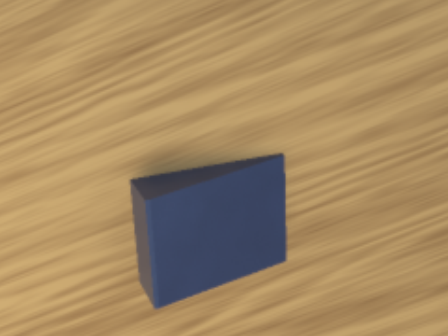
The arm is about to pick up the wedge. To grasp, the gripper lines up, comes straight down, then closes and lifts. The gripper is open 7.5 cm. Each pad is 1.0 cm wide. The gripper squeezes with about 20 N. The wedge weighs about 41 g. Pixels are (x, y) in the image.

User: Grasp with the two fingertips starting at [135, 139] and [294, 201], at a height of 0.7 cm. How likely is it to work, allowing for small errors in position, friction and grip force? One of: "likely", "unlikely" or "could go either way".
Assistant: unlikely
